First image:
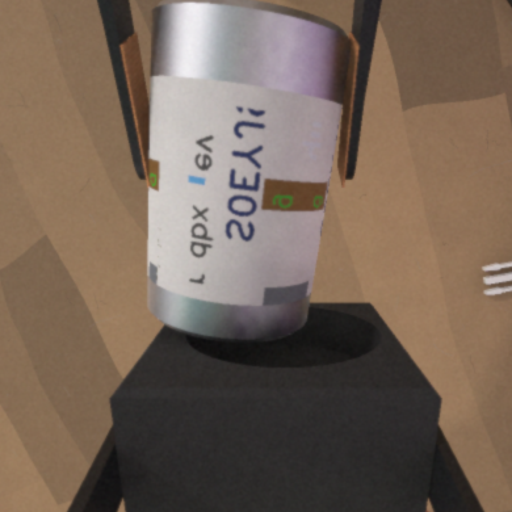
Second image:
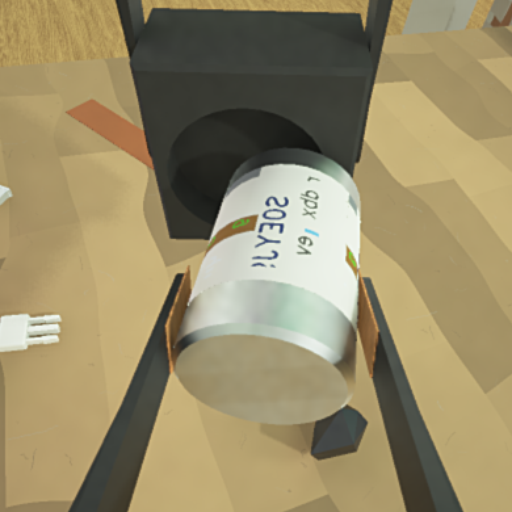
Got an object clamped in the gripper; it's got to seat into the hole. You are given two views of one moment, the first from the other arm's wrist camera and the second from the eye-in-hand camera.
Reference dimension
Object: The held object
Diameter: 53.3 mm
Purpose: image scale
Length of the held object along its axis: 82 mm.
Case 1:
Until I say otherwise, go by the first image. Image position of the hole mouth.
(283, 330)

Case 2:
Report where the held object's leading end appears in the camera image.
(228, 312)

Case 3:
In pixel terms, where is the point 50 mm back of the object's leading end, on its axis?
(242, 154)

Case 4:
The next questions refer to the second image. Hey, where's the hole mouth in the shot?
(247, 178)

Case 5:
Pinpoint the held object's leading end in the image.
(293, 202)

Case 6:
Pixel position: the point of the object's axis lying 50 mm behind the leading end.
(276, 297)

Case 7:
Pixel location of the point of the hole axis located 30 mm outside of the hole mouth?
(242, 234)

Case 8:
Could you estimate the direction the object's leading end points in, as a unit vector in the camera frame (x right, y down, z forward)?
[0.14, -0.72, 0.68]

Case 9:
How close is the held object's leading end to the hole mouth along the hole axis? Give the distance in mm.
3.7 mm

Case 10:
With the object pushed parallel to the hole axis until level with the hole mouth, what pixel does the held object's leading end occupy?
(293, 196)

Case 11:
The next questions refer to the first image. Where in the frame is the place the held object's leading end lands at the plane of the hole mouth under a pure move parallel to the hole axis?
(228, 323)

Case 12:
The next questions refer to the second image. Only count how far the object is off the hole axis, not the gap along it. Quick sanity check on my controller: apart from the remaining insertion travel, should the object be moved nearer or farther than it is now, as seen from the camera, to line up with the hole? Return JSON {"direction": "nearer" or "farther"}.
{"direction": "nearer"}

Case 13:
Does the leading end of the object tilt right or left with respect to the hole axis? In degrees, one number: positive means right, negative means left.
7

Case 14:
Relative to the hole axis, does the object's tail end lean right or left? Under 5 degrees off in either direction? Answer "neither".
left

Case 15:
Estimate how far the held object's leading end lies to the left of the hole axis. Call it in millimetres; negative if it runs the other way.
-18.7

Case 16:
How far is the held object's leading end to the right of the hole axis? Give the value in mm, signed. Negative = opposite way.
18.7

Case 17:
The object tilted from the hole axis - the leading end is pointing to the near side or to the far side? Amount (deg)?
far side, 4 degrees
